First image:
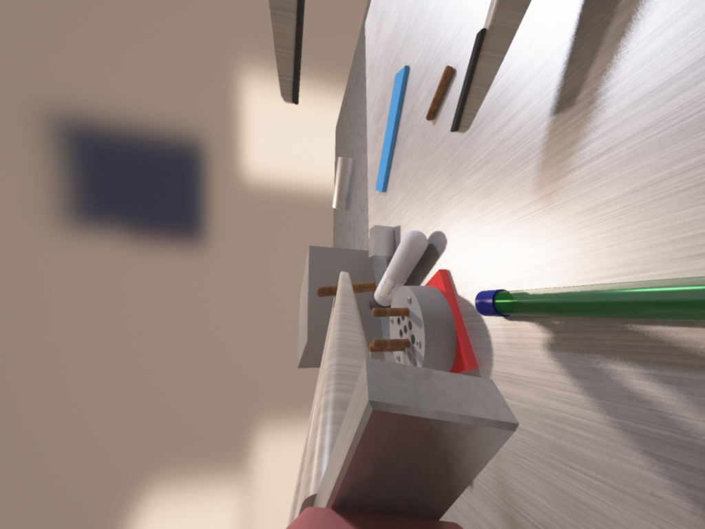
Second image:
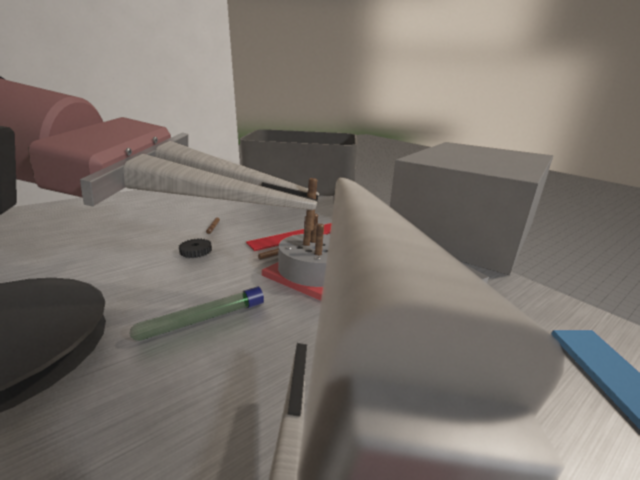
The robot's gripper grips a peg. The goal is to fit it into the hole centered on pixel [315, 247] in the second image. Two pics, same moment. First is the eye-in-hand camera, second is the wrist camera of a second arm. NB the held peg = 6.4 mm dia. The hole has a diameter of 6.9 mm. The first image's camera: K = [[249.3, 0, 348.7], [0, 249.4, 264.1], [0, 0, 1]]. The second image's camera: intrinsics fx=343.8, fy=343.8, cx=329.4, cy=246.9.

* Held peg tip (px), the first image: (375, 286)
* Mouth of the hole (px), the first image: (405, 329)
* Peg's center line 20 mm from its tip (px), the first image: (345, 289)
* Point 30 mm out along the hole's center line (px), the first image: (366, 330)
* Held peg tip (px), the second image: (309, 230)
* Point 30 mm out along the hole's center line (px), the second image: (317, 215)
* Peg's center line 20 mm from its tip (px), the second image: (311, 203)
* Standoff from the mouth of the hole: 29.9 mm
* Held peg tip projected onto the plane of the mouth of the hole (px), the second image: (306, 266)
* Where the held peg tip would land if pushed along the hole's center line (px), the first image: (418, 286)

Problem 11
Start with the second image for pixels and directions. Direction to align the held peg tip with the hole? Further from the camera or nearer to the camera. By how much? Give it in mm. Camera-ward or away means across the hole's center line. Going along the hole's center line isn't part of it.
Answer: 39.8 mm further

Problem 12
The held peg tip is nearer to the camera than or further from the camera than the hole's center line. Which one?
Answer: Nearer

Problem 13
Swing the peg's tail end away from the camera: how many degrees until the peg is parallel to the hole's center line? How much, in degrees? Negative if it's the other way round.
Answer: -7

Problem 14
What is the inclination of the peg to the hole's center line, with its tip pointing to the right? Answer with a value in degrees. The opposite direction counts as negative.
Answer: -1
